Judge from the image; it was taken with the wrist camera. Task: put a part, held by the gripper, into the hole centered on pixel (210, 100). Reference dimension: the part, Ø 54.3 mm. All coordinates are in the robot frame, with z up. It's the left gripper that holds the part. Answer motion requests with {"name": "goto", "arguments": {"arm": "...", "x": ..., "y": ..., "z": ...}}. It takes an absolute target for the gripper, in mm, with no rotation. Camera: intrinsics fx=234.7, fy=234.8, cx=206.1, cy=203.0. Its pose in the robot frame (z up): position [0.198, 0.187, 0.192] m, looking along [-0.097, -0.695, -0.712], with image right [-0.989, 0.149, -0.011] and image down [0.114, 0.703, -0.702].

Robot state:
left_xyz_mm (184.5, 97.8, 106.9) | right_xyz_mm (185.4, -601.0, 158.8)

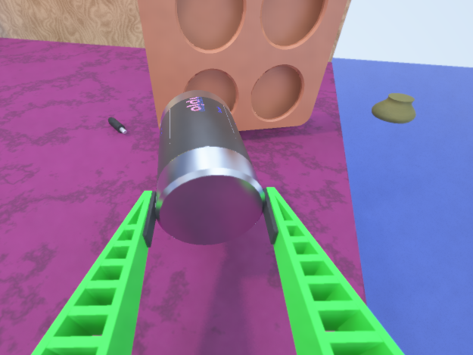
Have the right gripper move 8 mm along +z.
{"name": "goto", "arguments": {"arm": "right", "x": 185.4, "y": -601.0, "z": 166.8}}
